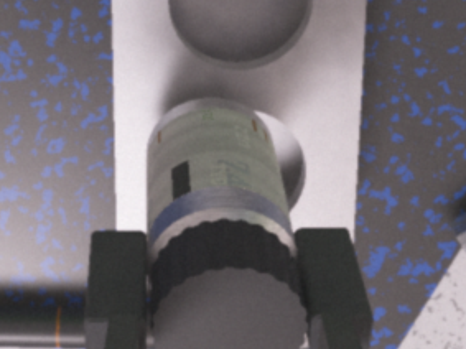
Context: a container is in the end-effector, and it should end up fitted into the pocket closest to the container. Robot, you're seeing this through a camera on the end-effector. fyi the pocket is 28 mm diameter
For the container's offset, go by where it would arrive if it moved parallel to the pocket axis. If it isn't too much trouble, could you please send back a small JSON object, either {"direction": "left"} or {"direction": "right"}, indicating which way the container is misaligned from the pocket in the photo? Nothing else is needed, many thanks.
{"direction": "left"}

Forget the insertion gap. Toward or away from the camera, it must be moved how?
Away from the camera

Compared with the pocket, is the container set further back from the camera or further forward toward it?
Further forward

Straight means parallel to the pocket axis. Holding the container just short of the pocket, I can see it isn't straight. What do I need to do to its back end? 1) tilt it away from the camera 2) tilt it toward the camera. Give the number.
2

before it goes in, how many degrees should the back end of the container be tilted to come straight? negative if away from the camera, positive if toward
+10°
